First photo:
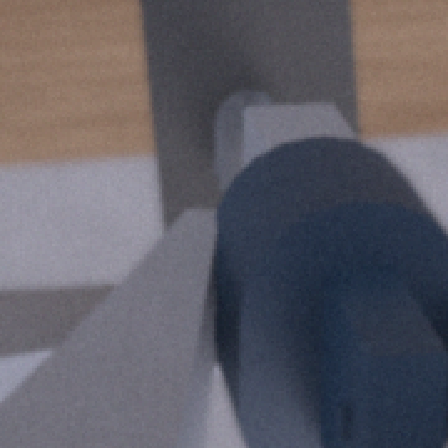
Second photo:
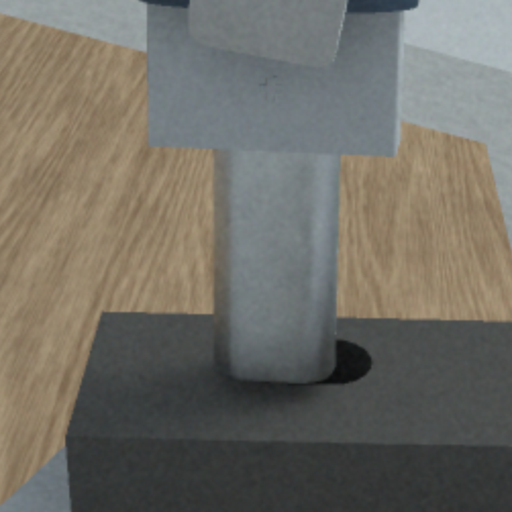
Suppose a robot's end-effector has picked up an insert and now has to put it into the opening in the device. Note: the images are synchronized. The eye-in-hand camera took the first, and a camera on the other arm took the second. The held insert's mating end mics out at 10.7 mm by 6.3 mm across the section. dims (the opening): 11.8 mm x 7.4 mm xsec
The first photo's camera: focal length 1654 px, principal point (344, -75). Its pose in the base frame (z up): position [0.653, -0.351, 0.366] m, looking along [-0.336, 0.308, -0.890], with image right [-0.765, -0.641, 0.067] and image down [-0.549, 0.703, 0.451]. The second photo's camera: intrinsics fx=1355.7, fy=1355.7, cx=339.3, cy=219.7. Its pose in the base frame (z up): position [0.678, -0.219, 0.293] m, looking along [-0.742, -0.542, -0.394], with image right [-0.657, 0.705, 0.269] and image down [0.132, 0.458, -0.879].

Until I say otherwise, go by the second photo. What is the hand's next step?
Swing the insert's rear end 13 degrees closer to the camera, pivoting on its leading end. Turn it 6 degrees counterclockwise, as seen from its rear end. Move the insert 3 mm right and 3 mm farther from the camera. Then slide it straight in.
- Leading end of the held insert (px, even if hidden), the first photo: (247, 141)
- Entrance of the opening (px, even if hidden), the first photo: (279, 163)
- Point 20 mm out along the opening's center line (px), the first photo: (269, 250)
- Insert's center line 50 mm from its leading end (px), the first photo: (372, 386)
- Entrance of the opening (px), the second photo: (306, 360)
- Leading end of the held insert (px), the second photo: (273, 369)
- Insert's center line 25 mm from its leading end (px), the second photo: (277, 83)
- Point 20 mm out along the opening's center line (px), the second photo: (310, 156)
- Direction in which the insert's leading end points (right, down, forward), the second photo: [-0.02, 0.97, 0.24]
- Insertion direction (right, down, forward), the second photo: [-0.03, 0.89, 0.46]
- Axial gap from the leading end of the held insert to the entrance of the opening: 1 mm
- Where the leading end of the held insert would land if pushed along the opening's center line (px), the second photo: (273, 378)
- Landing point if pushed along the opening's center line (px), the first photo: (247, 138)
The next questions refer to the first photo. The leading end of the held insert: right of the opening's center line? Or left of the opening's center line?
Left
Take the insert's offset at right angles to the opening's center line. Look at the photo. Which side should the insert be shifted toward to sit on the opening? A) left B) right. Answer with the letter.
B
